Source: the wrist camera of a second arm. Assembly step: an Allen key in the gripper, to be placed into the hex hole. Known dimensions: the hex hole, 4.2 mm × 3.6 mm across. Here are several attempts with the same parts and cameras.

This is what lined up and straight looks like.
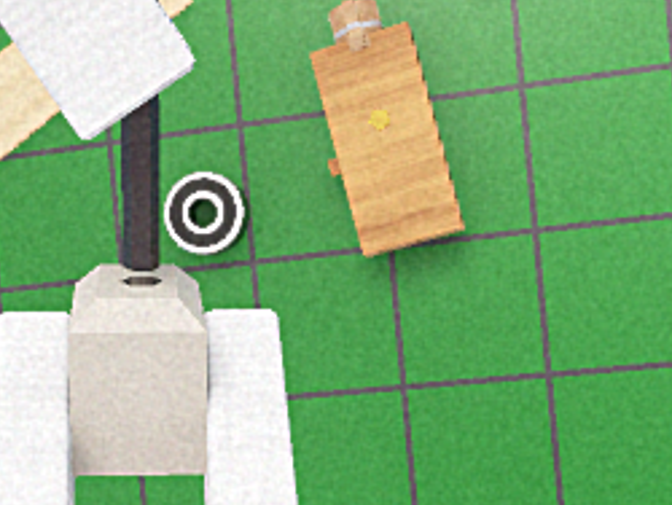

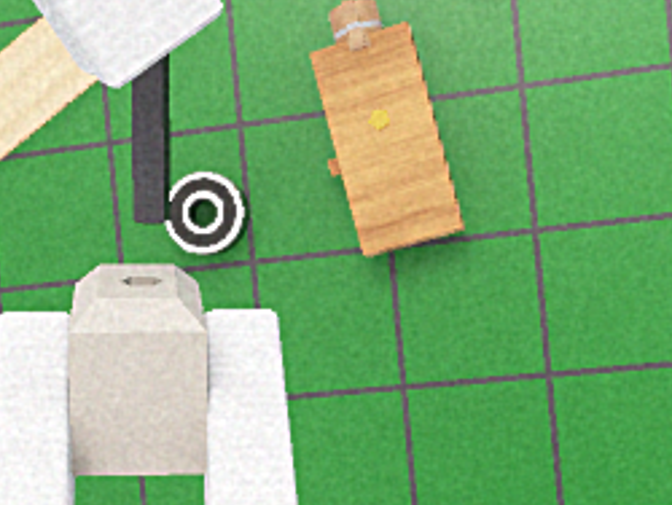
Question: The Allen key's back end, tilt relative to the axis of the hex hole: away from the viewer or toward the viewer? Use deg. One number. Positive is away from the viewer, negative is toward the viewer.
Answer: 0
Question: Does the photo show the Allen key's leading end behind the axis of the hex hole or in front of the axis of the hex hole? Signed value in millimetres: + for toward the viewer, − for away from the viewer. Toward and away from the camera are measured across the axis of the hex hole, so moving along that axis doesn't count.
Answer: 0
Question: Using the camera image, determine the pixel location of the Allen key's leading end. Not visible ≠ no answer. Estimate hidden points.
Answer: (151, 221)
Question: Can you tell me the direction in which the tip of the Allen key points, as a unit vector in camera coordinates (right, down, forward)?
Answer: [0.00, 0.96, 0.30]

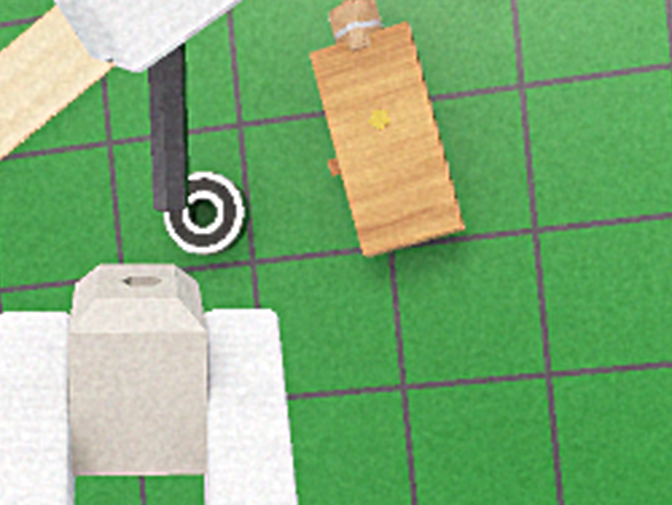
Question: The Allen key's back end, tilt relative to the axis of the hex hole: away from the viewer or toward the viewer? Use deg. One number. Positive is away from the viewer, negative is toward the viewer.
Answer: -2
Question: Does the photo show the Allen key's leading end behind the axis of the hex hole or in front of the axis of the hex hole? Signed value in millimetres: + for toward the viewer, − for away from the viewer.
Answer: 1
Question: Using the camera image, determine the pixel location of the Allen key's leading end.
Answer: (171, 209)
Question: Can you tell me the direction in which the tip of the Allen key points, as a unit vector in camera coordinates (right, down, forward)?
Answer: [0.03, 0.94, 0.34]

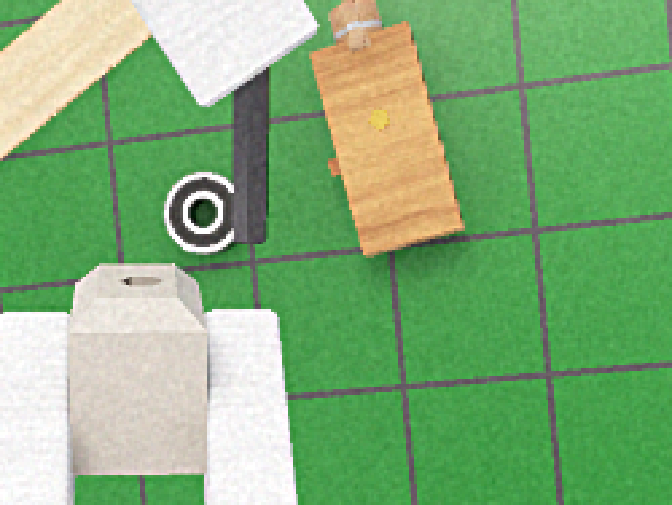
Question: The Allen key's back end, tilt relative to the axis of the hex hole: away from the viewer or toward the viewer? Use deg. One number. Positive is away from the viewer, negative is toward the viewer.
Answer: -2
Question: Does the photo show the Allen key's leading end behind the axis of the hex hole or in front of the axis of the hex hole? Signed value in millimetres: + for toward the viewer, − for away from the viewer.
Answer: 1
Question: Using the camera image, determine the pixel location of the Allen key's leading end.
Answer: (249, 241)
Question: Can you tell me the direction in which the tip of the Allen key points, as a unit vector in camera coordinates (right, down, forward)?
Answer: [0.00, 0.95, 0.32]

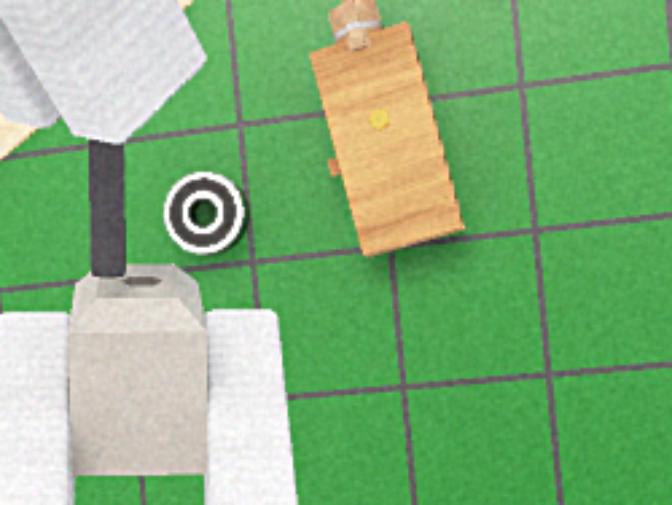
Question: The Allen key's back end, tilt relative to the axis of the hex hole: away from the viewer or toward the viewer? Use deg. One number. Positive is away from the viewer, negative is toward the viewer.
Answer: 3
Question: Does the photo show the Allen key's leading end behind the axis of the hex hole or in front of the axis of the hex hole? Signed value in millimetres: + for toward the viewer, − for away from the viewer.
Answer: 5
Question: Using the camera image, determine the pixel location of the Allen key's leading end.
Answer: (108, 275)
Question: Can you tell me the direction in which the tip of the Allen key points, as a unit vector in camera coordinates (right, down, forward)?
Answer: [0.00, 0.97, 0.25]

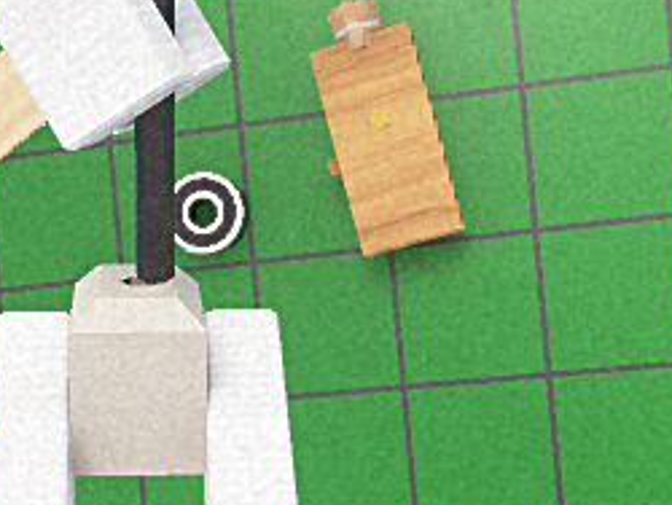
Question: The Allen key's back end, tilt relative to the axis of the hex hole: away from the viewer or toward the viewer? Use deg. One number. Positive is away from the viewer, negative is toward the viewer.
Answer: -5
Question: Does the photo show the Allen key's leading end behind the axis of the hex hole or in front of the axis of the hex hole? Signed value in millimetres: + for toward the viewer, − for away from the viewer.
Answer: 0
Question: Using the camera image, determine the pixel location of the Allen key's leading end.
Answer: (155, 278)
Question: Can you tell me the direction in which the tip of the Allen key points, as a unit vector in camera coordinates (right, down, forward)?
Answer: [0.00, 0.92, 0.38]

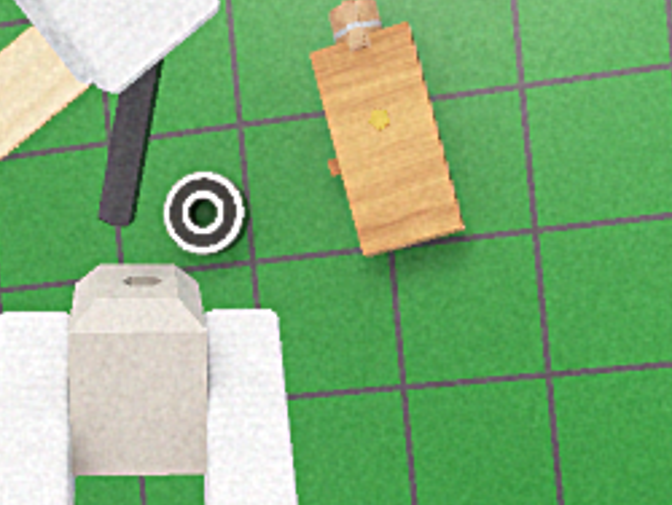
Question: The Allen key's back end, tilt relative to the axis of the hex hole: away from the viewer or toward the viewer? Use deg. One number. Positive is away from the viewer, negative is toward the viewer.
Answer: -5
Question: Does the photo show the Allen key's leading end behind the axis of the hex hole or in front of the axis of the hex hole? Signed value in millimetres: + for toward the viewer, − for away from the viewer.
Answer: 0
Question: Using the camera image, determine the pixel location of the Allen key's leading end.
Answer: (115, 221)
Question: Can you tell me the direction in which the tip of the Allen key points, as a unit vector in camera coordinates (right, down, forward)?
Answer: [-0.18, 0.91, 0.37]

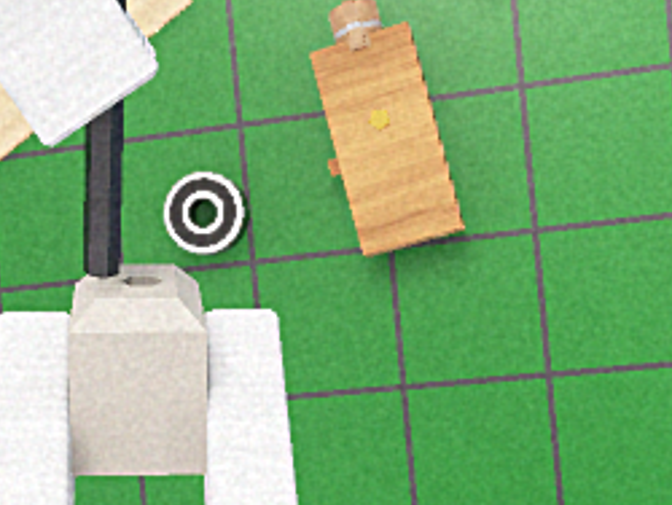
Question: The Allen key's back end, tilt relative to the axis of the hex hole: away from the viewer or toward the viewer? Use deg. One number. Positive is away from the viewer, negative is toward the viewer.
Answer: 0
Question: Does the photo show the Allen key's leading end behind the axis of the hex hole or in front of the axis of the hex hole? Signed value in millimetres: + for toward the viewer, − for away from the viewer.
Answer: 0
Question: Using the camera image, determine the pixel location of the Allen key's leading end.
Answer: (101, 274)
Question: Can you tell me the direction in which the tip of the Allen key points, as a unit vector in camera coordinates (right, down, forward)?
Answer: [-0.04, 0.95, 0.30]
